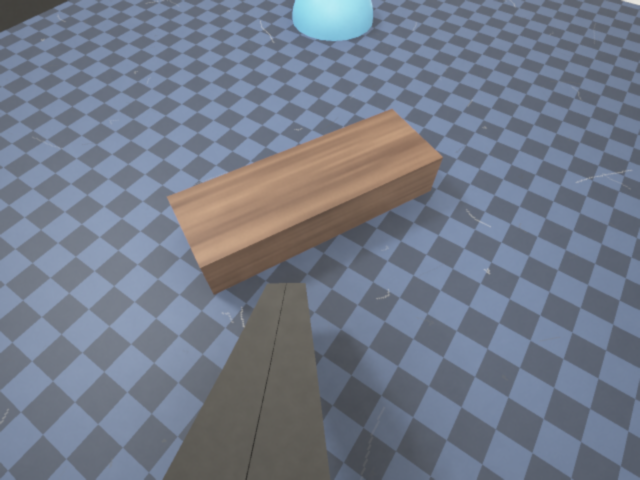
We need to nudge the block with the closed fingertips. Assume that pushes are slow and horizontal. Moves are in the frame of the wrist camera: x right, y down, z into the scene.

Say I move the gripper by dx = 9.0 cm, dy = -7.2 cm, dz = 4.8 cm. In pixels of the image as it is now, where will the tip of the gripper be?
(477, 138)

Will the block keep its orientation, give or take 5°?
Yes

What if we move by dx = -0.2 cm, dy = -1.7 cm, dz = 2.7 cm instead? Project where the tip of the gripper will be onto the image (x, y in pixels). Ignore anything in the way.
(288, 250)

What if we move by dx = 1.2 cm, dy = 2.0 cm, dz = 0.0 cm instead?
(318, 353)
